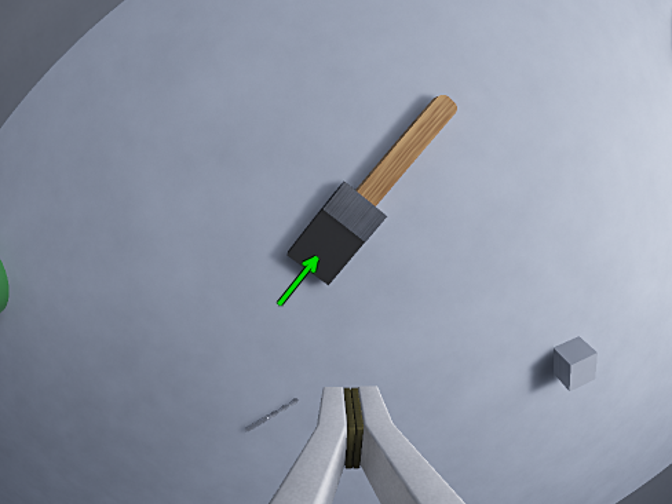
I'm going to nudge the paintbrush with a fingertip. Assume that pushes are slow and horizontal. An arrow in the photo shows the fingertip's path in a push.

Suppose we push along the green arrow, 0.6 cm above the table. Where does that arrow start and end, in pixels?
From (280, 303) to (315, 258)

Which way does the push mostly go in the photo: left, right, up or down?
up

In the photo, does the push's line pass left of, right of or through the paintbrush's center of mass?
Through it

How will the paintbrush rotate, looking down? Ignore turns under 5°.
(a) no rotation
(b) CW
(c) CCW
a
